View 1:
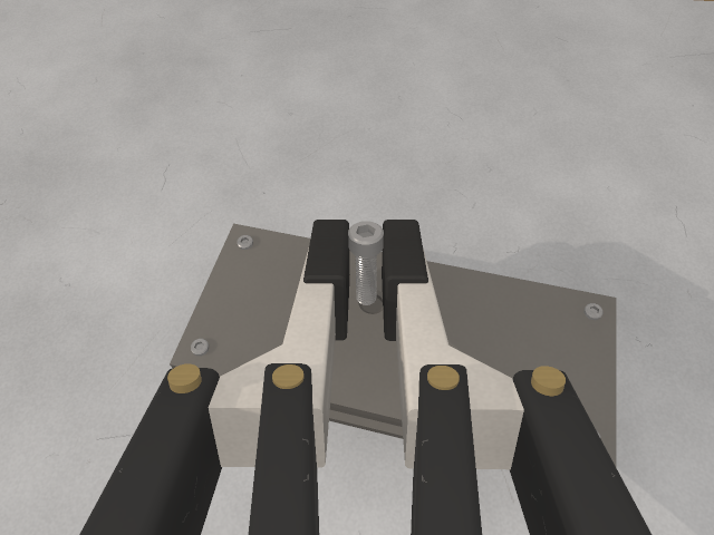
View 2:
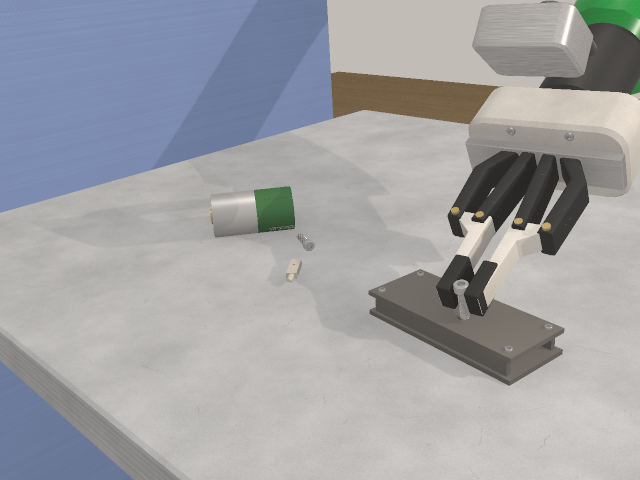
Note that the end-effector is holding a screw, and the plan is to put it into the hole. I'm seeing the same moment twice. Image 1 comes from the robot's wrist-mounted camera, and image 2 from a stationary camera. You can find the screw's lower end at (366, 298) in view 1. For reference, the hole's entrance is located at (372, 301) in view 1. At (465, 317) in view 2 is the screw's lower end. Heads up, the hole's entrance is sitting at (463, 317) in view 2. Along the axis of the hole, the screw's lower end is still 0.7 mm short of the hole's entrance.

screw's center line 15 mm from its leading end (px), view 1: (366, 253)
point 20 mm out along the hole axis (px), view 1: (372, 257)
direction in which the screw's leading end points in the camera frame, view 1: [0.02, 0.71, 0.71]
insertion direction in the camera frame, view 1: [0.02, 0.53, 0.85]
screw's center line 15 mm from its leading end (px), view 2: (462, 294)
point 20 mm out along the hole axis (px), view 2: (463, 282)
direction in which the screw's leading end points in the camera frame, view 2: [0.21, 0.83, 0.52]
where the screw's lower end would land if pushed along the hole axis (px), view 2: (465, 318)
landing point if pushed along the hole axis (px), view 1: (366, 299)
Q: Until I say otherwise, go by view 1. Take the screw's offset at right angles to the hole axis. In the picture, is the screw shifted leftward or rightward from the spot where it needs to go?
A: It's shifted leftward.
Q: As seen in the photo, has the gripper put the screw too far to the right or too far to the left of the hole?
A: It has put it too far to the left.
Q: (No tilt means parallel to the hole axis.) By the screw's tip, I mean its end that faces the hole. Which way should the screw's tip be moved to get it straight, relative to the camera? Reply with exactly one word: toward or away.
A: away
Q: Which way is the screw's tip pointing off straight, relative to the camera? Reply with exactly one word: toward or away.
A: toward
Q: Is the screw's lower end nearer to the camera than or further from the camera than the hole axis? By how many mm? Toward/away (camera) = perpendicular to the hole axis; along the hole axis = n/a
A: 0.6 mm further
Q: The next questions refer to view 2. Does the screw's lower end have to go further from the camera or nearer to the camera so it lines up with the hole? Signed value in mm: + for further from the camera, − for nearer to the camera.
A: +1.2
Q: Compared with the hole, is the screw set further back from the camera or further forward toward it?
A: Further forward
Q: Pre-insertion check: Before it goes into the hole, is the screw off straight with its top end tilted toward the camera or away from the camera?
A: Its top end is tilted 12° toward the camera.
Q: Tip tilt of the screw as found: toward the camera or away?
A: As found, the tip is tilted 12° away from the camera.
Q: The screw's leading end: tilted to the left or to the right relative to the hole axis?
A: right
